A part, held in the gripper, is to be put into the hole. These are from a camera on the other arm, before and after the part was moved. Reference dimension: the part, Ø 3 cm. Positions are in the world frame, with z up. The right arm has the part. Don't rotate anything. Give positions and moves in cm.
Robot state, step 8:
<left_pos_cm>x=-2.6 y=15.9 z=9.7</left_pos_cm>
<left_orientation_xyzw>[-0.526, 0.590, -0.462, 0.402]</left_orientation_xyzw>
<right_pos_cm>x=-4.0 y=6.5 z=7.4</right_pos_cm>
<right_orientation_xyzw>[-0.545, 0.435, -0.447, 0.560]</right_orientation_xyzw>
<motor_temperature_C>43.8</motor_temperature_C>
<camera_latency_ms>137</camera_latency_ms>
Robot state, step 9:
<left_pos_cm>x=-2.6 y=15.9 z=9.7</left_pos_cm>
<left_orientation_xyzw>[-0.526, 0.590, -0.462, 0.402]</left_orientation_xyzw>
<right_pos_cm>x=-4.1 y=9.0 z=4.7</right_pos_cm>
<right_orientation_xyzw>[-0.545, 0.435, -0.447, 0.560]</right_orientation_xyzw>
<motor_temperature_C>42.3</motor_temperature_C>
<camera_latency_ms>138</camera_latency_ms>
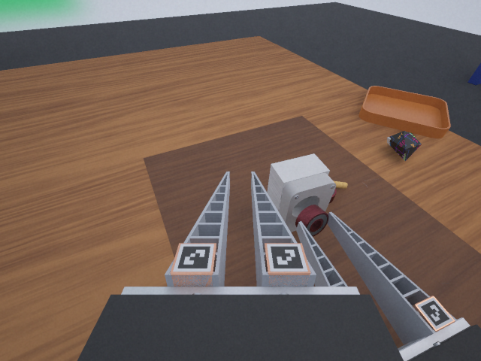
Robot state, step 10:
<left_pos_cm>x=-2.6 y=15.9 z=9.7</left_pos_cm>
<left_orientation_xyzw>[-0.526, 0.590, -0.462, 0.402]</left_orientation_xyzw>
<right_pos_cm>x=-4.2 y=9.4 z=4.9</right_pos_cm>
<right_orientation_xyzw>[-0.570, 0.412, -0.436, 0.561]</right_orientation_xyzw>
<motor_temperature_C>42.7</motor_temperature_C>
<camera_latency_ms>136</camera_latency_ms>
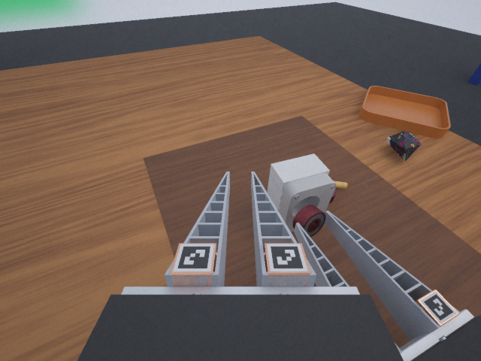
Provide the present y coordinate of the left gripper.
15.9
